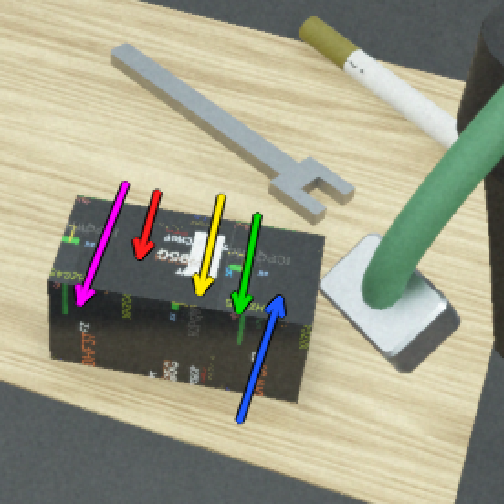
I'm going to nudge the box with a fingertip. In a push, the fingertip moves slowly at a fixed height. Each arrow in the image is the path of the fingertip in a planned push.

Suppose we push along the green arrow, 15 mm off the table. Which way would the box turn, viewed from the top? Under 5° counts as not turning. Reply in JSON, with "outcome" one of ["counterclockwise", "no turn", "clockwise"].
{"outcome": "clockwise"}
